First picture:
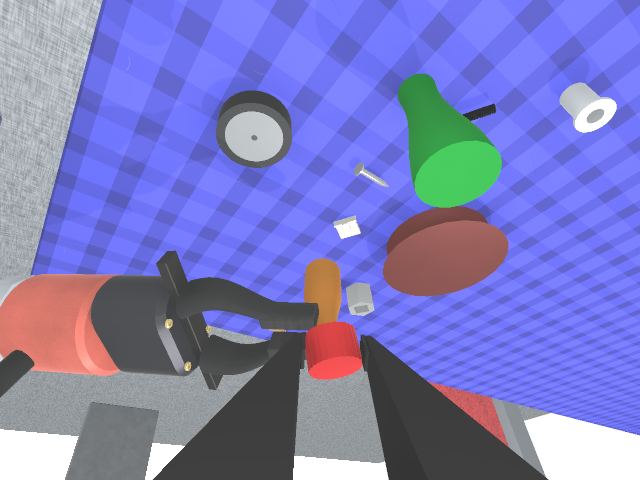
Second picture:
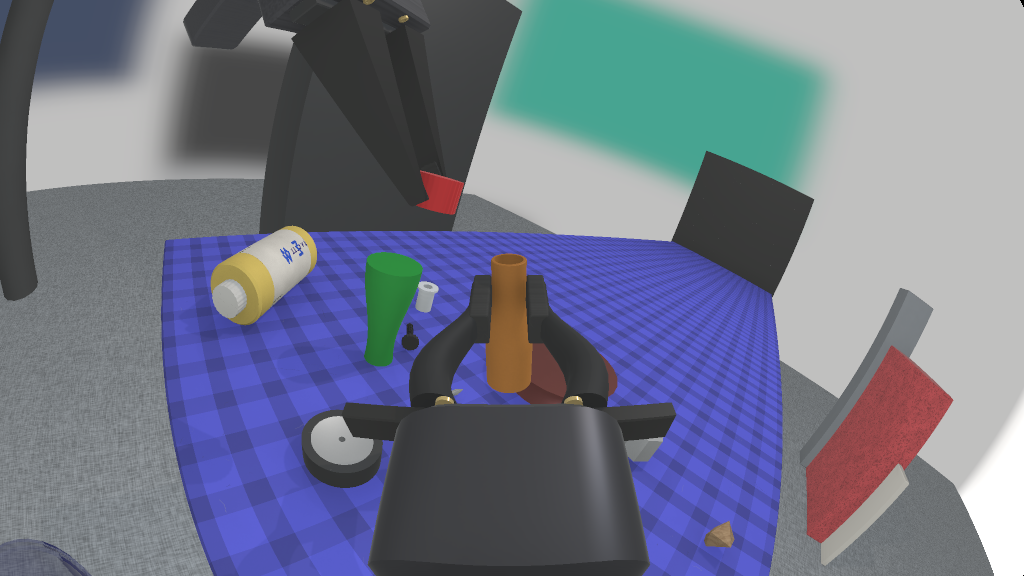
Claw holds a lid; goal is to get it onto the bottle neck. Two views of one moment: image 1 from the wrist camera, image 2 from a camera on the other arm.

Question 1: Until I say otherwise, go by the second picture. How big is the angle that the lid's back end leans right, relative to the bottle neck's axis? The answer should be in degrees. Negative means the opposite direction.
18.8

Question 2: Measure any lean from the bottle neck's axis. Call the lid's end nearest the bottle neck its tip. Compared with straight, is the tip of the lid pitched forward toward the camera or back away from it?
The tip is pitched forward toward the camera.

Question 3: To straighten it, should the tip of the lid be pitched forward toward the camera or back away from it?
The tip should be pitched back away from the camera.

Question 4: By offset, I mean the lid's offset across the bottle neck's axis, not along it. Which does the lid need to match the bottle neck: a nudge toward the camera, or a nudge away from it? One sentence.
It needs a nudge toward the camera.

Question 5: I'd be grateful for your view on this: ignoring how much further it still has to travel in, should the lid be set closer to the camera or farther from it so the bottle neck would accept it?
closer

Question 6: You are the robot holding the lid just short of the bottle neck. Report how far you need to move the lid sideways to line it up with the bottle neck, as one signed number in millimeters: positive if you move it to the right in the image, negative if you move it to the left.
+33.5 mm

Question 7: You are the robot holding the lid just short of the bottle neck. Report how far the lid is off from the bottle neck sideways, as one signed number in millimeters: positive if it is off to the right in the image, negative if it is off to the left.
-33.5 mm
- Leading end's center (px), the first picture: (329, 334)
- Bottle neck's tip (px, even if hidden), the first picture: (323, 350)
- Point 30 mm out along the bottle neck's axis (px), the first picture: (323, 402)
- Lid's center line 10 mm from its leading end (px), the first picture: (333, 357)
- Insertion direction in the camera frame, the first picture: [0.01, -0.52, 0.85]
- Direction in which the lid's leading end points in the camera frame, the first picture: [-0.16, -0.74, 0.65]
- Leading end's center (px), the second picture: (431, 207)
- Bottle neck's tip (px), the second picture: (508, 259)
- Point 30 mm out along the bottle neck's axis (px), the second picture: (508, 191)
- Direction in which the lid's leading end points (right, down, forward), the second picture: [-0.31, 0.91, 0.27]
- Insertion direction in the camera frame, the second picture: [0.00, 0.91, 0.42]
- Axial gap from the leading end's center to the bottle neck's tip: 22.6 mm
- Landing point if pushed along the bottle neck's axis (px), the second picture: (434, 255)
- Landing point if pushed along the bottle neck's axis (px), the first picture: (328, 298)
